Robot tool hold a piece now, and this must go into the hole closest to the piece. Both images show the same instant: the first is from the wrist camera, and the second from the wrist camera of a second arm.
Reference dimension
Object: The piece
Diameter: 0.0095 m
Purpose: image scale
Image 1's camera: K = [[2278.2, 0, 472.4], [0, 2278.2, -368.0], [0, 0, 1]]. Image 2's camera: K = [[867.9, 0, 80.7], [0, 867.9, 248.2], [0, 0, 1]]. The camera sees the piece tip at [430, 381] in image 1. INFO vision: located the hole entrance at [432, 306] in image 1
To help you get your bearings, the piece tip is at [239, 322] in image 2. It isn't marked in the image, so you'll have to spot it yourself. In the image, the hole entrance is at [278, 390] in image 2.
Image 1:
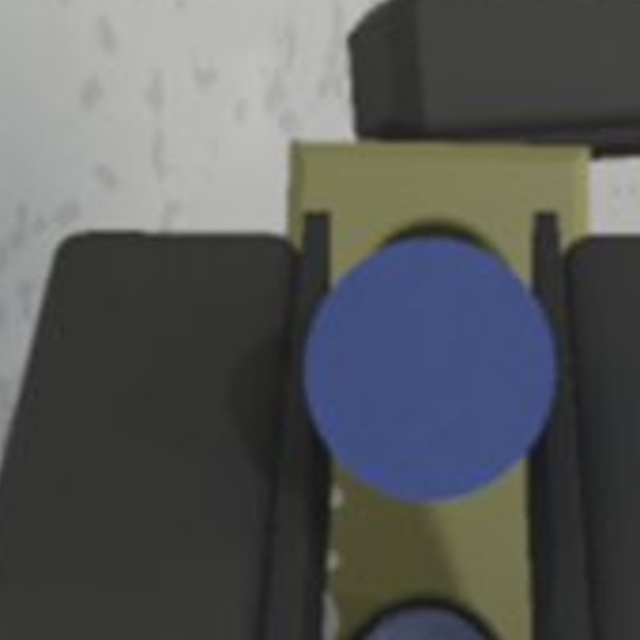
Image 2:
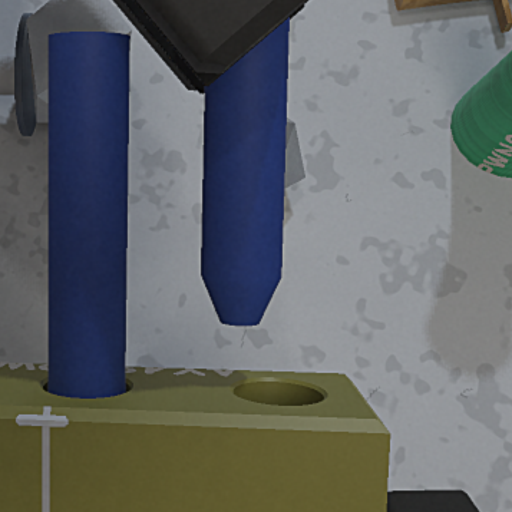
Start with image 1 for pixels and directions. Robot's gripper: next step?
Swing the piece's back end 2.1° right, pivoting on its tip. Shift the piece 5 mm up in the image. Then slide it straight in.
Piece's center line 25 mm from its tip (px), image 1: [430, 376]
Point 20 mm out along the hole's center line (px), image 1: [446, 291]
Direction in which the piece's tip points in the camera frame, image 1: [-0.02, 0.32, 0.95]
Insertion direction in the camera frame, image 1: [-0.05, 0.32, 0.95]
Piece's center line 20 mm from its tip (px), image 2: [244, 153]
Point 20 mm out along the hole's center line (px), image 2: [284, 224]
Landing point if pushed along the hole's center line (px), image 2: [237, 388]
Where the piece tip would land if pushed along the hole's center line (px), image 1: [425, 382]
